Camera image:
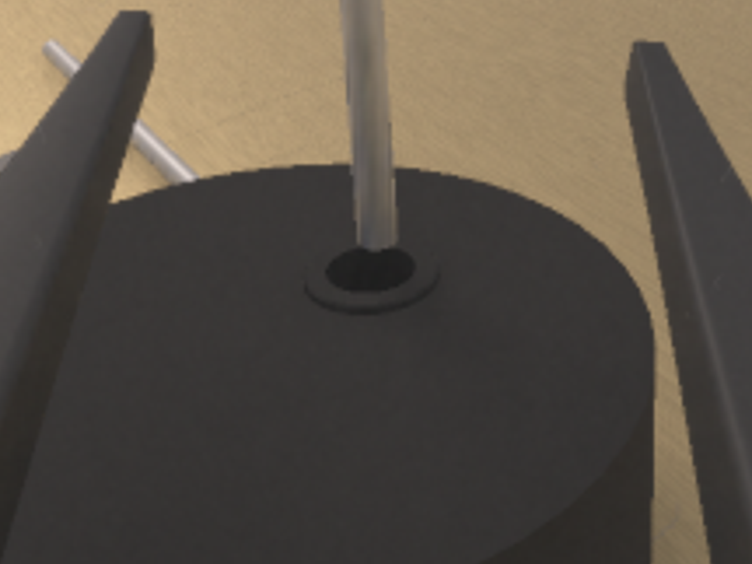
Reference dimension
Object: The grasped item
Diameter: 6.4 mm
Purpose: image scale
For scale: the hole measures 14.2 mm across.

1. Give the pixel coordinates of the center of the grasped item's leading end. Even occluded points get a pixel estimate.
[377, 240]

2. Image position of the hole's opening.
[370, 268]

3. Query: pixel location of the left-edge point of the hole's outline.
[325, 272]

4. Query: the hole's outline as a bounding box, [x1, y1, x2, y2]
[325, 246, 415, 293]

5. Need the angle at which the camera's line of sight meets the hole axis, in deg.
59

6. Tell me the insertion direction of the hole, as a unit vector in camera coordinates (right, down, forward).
[0.07, 0.91, 0.40]

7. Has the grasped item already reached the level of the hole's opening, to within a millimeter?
no

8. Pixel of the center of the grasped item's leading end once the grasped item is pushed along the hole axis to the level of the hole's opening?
[379, 263]

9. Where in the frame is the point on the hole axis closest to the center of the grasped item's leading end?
[368, 245]

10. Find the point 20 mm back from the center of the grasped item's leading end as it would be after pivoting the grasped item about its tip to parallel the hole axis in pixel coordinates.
[367, 124]

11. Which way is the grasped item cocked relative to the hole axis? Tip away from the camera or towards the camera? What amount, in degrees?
2 degrees towards

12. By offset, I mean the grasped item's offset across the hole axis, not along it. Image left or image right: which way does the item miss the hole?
Image right

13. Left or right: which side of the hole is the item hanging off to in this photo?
right

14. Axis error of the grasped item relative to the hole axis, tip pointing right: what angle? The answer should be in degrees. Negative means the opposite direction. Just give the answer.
-1
